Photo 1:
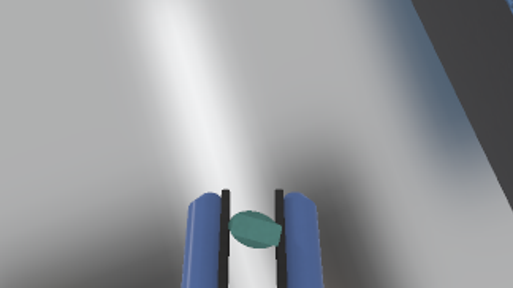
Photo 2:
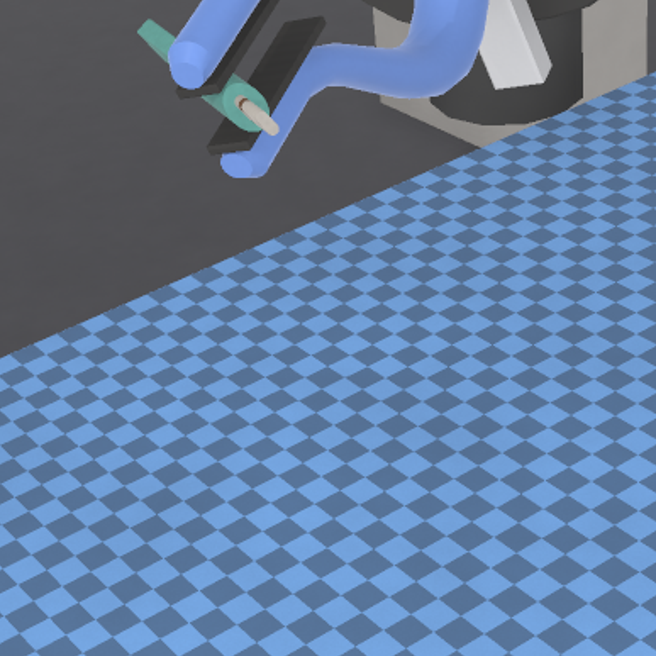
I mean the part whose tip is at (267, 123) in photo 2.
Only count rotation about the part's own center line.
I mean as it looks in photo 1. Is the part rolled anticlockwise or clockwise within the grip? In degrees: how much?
14 degrees clockwise

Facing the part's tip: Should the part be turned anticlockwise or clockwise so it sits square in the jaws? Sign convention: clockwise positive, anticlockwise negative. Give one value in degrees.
14
